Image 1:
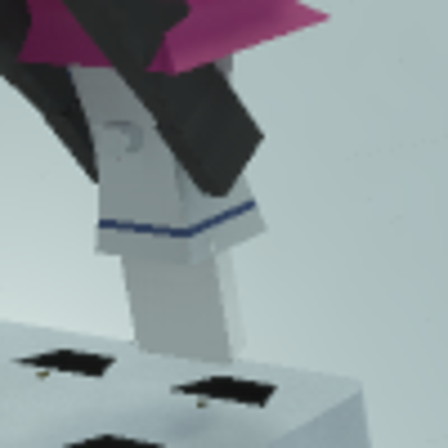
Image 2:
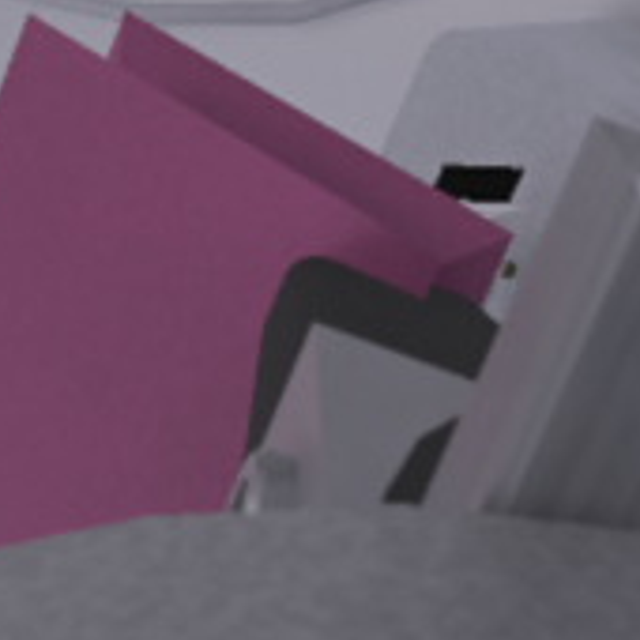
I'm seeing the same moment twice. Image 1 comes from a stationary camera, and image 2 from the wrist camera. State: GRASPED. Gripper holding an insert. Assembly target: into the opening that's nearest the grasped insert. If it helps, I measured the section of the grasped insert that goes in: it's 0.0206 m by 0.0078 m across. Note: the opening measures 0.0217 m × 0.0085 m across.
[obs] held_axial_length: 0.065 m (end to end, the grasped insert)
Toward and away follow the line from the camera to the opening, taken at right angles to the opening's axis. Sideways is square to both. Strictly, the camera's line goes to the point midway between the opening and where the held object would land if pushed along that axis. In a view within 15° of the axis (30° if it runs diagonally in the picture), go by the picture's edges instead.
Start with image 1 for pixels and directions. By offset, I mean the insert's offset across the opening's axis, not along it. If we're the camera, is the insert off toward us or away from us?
toward us
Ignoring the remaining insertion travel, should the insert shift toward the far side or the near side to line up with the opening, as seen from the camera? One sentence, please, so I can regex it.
It should shift toward the far side.
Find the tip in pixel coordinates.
(201, 351)
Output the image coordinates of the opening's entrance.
(231, 389)
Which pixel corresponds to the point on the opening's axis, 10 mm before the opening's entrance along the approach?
(221, 333)
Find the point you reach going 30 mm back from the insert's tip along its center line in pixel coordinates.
(170, 174)
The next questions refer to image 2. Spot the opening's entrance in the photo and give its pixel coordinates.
(452, 235)
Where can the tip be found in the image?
(459, 273)
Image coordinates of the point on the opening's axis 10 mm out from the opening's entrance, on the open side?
(414, 248)
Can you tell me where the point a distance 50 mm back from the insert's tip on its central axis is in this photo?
(211, 368)
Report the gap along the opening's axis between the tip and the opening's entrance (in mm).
9 mm
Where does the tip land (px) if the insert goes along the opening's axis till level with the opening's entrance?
(491, 261)
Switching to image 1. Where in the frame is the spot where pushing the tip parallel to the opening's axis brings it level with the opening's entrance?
(209, 400)
